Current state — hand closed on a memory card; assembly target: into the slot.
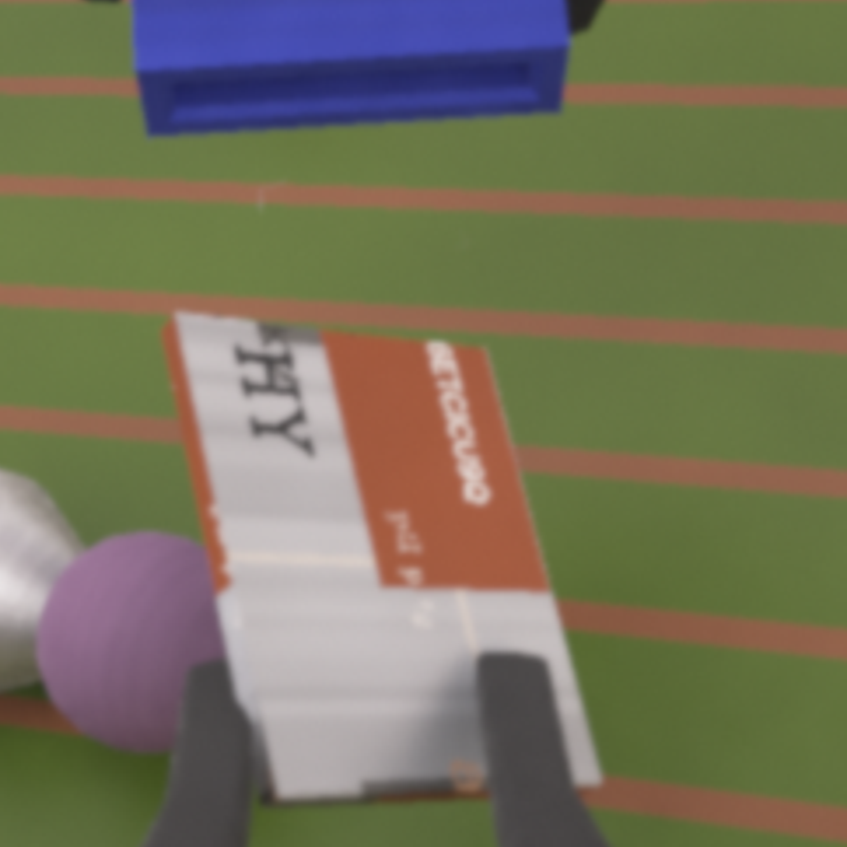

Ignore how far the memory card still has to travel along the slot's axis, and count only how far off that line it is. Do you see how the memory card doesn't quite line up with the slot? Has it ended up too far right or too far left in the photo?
It's ended up too far left.

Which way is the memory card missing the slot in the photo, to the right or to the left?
It's missing it to the left.

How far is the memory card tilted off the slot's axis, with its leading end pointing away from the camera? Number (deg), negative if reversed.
-1

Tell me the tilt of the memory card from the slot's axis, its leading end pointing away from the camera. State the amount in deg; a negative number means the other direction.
-1

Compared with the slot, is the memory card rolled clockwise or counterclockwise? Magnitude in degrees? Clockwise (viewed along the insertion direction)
Clockwise, 32°

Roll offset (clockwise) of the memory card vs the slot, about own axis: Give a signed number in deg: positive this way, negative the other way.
32

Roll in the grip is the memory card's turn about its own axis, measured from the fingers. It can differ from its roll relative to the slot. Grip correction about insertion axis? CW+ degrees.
-32°
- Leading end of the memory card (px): [330, 337]
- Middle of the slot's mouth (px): [354, 92]
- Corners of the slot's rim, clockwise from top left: [172, 89], [533, 68], [531, 95], [177, 115]
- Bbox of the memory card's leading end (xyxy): [159, 310, 485, 362]
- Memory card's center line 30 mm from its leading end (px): [432, 765]
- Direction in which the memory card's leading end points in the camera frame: [-0.23, -0.92, 0.32]
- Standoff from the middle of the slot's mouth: 19.9 mm
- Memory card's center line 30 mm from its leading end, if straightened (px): [364, 773]
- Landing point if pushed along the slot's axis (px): [310, 83]
